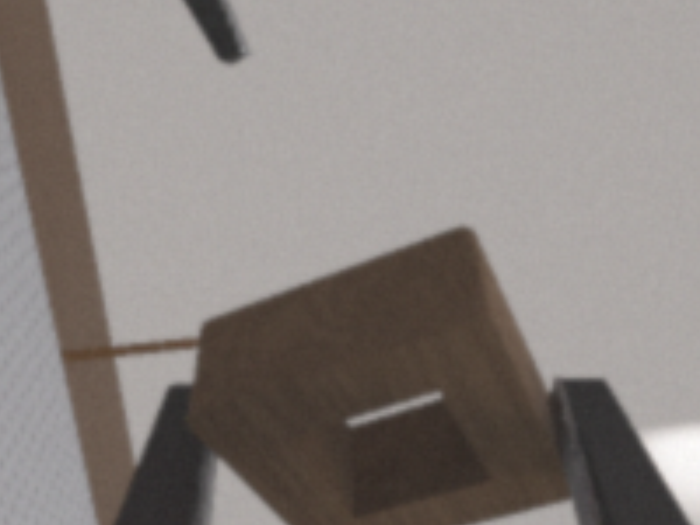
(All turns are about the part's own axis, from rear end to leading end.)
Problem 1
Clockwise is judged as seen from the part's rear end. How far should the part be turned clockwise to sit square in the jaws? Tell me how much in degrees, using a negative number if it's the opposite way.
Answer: 25

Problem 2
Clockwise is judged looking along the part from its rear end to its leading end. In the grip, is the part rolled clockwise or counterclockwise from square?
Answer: Counterclockwise
